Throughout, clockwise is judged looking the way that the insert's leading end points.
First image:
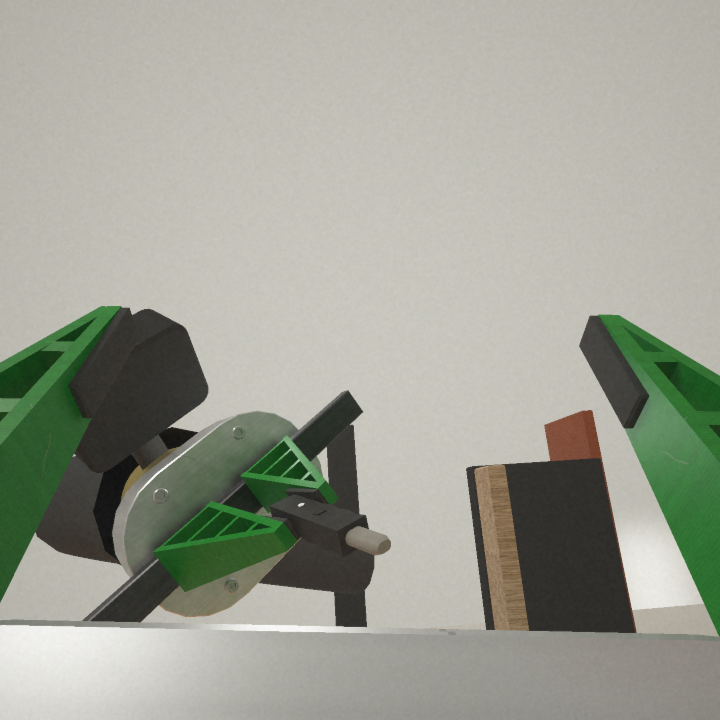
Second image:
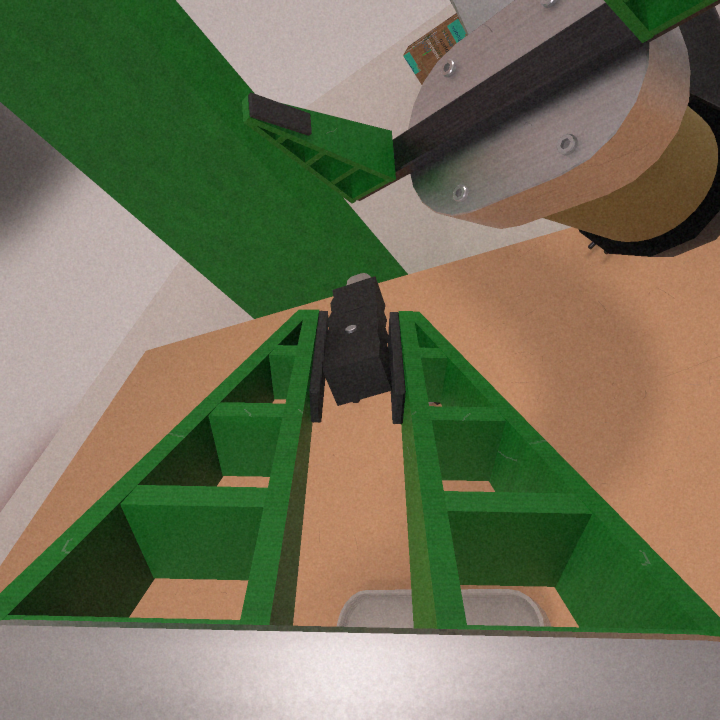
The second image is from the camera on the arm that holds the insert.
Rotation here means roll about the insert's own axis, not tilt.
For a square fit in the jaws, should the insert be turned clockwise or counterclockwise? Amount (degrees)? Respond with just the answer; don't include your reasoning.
20 degrees clockwise

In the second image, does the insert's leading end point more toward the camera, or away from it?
Away
